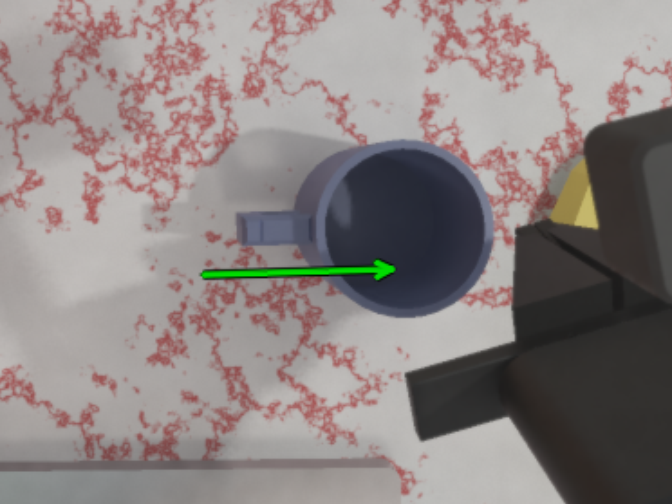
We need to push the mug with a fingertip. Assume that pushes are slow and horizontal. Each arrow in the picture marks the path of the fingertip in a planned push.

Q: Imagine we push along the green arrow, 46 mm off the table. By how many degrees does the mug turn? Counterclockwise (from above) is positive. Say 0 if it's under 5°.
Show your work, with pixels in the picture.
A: The push goes from (204, 274) to (391, 269).
In the picture, it goes mostly right.
The center of mass is at (366, 223). Projected to the push's height, it's at (371, 224).
The push's line passes below the center of mass.
Pushing right, below the center of mass, turns it counterclockwise.
Answer: 39
